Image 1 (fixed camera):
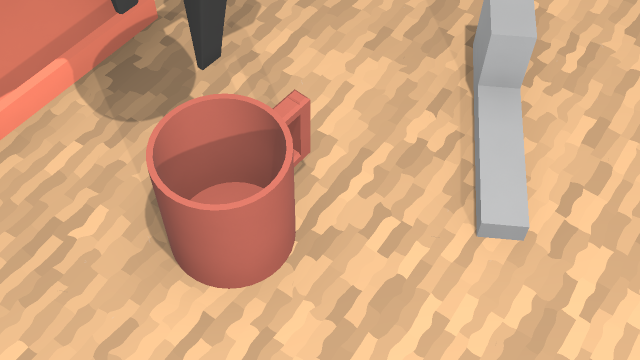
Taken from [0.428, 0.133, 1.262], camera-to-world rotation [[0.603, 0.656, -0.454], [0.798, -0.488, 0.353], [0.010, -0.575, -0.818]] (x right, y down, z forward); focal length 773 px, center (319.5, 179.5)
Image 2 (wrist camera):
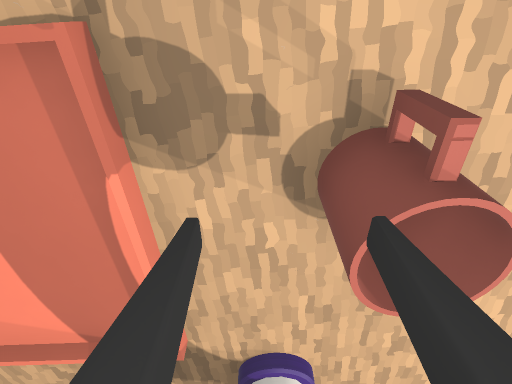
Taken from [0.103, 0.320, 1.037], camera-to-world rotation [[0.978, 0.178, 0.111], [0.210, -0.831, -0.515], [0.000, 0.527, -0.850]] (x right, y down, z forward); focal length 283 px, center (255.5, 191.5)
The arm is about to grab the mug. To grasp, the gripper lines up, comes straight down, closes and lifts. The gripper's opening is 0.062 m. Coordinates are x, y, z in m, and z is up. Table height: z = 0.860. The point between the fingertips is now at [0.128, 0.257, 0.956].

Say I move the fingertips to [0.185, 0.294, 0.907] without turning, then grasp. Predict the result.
It's held firmly, and lifts cleanly.

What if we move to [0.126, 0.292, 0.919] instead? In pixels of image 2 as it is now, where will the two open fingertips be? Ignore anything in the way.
[220, 109] and [370, 108]

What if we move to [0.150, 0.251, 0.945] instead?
[255, 232] and [403, 231]

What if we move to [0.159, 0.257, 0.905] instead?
[275, 179] and [391, 178]

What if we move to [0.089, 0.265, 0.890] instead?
[149, 128] and [265, 127]

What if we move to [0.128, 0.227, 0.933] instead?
[201, 247] and [328, 246]

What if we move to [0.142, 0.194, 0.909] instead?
[225, 262] and [324, 261]

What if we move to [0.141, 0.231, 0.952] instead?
[226, 276] and [370, 275]
